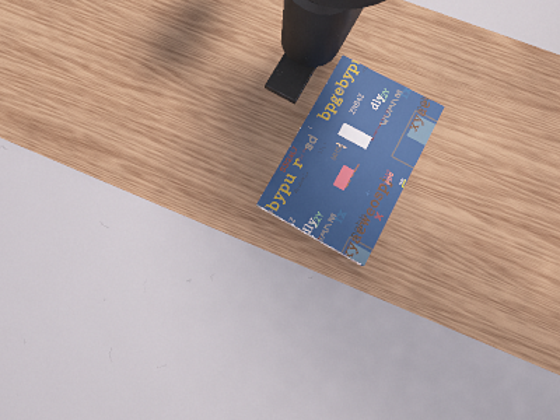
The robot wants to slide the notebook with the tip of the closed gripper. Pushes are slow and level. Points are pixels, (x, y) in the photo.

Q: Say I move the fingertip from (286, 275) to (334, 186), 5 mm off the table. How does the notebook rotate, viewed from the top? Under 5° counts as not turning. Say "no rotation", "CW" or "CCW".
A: no rotation
